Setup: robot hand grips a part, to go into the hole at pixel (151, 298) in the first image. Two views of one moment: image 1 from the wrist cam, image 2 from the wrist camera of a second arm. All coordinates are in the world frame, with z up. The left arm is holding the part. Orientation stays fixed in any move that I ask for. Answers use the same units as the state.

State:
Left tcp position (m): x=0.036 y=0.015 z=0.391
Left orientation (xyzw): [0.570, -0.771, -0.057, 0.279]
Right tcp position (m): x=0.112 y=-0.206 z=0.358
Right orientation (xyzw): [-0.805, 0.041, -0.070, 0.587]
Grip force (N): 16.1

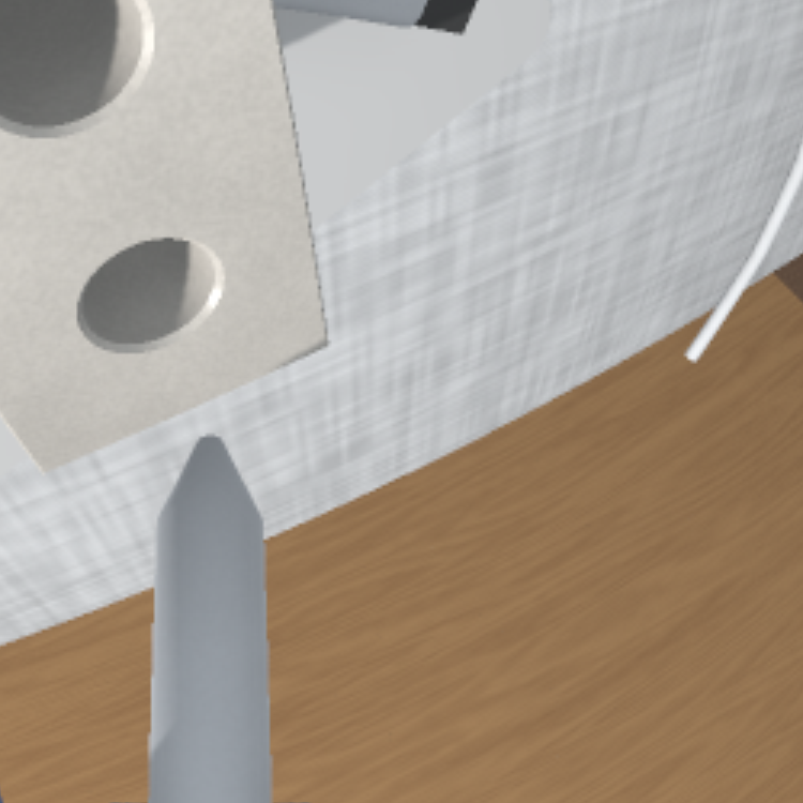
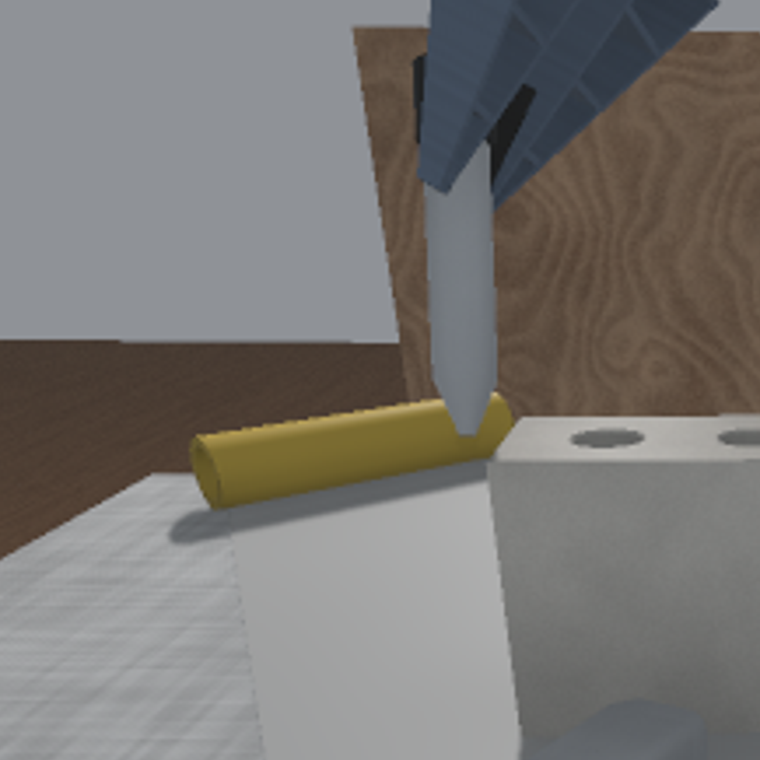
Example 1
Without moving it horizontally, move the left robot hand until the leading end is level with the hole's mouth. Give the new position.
x=0.036 y=0.015 z=0.390
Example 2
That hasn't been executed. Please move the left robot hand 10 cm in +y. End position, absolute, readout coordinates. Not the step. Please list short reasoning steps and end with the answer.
Now at x=0.036 y=0.015 z=0.391
Move by x=0.000 y=0.100 z=0.000
x: 0.036 + 0.000 = 0.036
y: 0.015 + 0.100 = 0.115
z: 0.391 + 0.000 = 0.391
Answer: x=0.036 y=0.115 z=0.391
